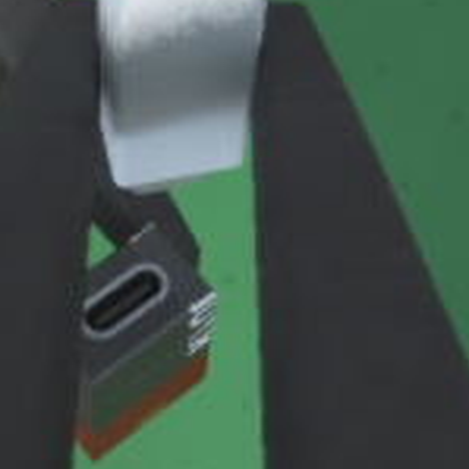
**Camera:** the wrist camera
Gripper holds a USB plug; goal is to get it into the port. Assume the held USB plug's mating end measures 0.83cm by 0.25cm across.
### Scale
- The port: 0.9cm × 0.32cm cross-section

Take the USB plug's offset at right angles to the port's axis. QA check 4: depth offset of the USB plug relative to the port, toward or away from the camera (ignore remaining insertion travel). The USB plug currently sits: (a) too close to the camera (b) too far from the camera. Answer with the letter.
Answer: b
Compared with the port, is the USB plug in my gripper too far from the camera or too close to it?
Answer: It's too far from the camera.
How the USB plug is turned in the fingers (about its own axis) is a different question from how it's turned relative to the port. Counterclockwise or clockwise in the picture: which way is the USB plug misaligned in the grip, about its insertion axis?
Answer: counterclockwise
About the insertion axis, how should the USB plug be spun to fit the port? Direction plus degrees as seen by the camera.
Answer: CCW 26°
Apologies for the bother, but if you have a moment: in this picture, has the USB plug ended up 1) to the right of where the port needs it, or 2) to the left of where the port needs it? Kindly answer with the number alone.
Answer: 1
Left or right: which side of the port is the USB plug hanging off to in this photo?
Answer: right
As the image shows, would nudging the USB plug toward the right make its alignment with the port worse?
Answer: Yes
